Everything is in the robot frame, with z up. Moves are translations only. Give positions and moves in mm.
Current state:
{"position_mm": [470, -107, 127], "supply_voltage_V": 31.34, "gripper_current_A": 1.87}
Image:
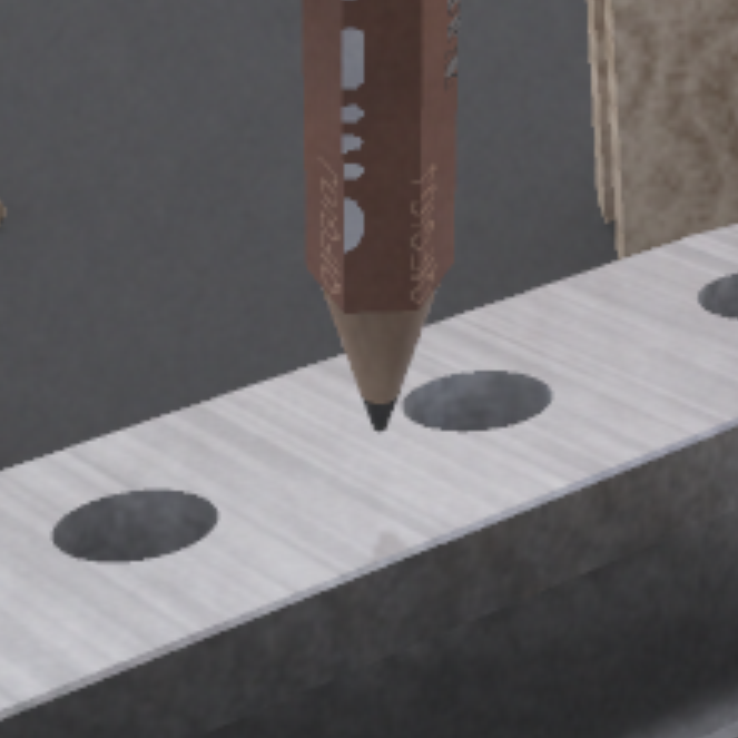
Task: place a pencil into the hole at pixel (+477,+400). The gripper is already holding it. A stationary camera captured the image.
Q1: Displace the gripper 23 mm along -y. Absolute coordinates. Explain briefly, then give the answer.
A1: Now at [470, -107, 127]
Move by [0, -23, 0]
x: 470 + 0 = 470
y: -107 - 23 = -130
z: 127 + 0 = 127
Answer: [470, -130, 127]
